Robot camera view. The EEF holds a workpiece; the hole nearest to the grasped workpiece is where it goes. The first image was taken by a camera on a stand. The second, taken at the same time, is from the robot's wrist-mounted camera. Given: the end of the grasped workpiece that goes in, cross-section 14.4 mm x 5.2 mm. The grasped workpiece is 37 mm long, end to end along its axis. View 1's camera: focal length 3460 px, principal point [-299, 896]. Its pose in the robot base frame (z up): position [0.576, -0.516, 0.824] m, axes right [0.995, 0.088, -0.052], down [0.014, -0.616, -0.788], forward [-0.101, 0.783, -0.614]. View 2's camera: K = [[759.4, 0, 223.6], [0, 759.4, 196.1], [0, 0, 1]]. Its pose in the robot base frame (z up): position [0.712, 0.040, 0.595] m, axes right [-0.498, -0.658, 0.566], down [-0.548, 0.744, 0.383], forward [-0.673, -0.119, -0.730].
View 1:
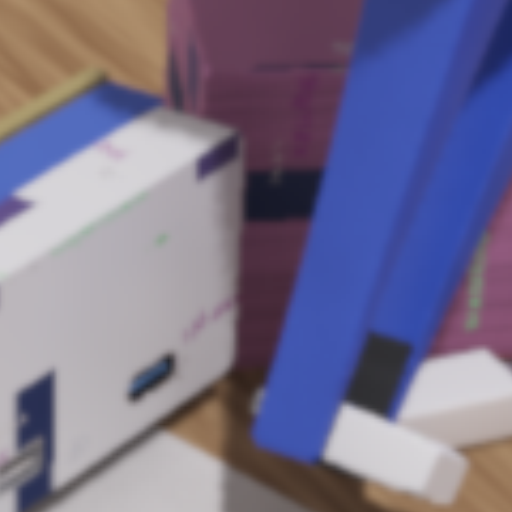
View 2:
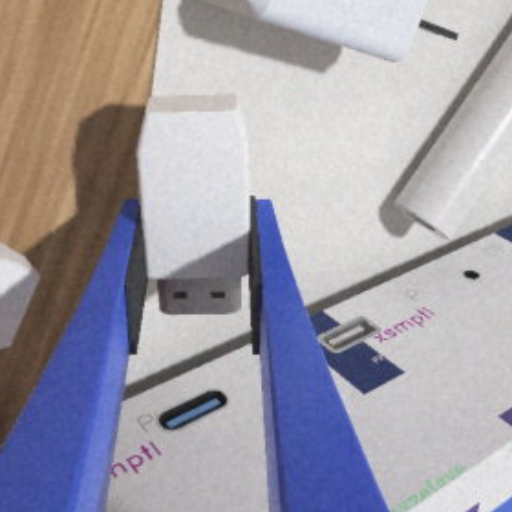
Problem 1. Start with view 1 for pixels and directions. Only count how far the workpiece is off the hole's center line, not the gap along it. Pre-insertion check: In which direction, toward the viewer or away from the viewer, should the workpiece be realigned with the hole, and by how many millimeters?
Away from the viewer, 2 mm
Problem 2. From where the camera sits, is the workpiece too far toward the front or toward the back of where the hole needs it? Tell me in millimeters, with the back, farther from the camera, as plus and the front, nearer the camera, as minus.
-2 mm
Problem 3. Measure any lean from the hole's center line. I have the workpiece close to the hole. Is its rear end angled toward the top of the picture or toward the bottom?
Bottom
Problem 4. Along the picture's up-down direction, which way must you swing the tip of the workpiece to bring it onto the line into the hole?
Downward
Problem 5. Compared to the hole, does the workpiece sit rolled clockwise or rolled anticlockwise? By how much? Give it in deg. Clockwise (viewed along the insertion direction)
34° clockwise
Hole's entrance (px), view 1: [151, 377]
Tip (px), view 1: [270, 405]
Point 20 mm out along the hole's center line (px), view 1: [240, 410]
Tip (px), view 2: [200, 306]
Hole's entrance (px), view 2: [193, 409]
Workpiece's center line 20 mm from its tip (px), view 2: [196, 204]
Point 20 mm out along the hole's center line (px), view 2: [190, 327]
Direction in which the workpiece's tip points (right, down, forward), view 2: [0.02, 0.90, 0.43]
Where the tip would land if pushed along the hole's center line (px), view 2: [203, 419]
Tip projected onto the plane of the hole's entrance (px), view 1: [152, 362]
